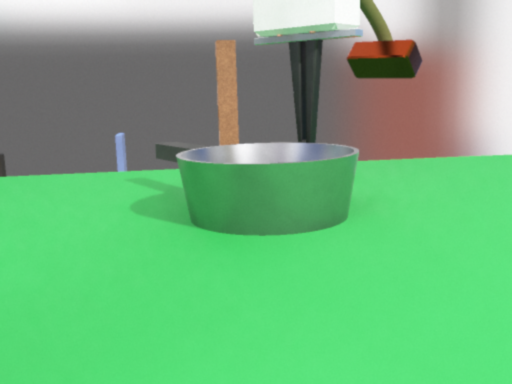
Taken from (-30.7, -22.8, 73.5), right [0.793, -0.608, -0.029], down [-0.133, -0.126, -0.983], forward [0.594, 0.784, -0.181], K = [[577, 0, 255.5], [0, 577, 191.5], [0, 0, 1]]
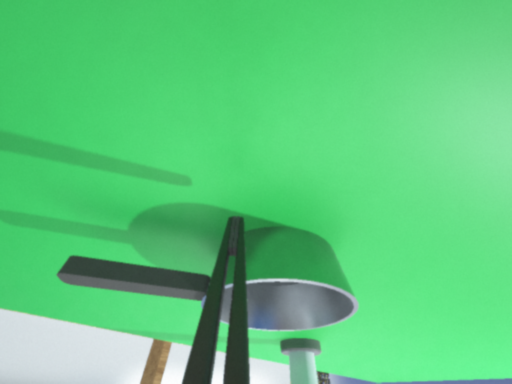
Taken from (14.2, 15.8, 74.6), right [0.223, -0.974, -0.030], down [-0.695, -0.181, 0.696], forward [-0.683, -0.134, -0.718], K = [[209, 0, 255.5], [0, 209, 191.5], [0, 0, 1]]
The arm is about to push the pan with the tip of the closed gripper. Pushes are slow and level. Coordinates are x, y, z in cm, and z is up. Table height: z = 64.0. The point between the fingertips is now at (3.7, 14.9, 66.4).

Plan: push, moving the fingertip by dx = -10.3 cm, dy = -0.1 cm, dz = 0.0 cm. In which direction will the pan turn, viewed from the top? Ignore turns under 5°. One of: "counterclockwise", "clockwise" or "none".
counterclockwise

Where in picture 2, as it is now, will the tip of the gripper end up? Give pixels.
(220, 284)

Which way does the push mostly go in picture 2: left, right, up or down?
down

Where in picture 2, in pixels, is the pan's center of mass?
(268, 276)

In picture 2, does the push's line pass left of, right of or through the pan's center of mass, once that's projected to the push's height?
Left of it
